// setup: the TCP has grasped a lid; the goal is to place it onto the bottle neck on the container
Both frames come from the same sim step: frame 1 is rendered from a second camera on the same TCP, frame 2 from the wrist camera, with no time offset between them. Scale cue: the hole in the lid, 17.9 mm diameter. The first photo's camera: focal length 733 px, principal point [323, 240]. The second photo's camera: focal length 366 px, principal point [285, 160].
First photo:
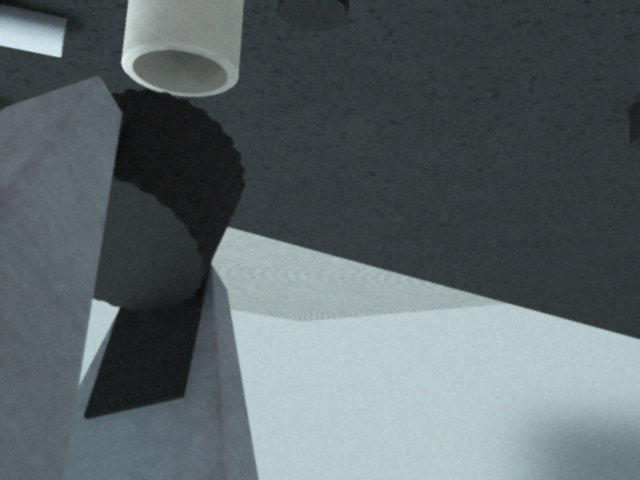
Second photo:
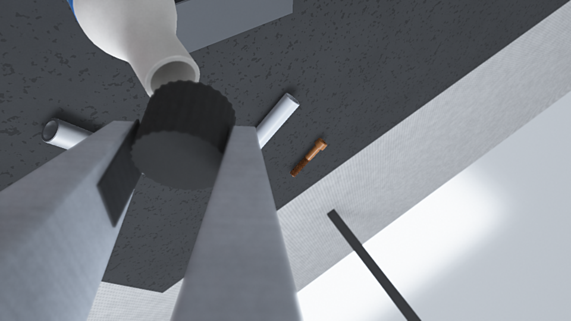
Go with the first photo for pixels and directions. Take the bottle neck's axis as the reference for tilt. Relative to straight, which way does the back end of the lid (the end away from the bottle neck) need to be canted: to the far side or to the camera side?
Far side
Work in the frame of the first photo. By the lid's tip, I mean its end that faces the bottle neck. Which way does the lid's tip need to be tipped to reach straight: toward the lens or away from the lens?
Toward the lens, by 29.8°.
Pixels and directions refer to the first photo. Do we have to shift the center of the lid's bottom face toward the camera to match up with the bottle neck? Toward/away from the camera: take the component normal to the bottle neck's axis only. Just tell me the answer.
Yes
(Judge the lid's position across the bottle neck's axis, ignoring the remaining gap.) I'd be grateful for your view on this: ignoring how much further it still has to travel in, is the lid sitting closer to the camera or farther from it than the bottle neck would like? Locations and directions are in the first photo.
farther
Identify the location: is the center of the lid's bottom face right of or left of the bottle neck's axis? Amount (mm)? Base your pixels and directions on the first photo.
1 mm left
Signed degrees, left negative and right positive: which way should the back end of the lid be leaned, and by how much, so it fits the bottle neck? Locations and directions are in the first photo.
+17.4°
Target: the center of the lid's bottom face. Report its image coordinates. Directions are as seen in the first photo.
[164, 161]
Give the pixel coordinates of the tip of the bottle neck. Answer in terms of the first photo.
[180, 73]
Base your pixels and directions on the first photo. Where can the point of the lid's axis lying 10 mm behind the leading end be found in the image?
[136, 207]
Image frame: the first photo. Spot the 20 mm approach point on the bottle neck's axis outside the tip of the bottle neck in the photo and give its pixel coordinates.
[168, 205]
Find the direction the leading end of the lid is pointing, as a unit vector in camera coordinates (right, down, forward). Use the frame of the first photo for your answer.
[0.21, -0.67, 0.71]
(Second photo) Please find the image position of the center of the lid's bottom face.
[193, 113]
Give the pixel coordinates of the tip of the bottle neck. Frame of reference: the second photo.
[173, 80]
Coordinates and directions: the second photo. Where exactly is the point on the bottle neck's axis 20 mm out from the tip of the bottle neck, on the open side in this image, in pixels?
[203, 125]
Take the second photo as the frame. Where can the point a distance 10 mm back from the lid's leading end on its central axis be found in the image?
[186, 140]
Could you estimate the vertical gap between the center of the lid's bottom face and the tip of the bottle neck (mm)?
14
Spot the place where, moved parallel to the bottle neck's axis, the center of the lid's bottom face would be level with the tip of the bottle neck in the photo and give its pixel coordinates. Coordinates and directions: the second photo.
[174, 84]
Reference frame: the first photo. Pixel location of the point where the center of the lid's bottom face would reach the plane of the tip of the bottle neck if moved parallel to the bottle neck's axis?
[172, 74]
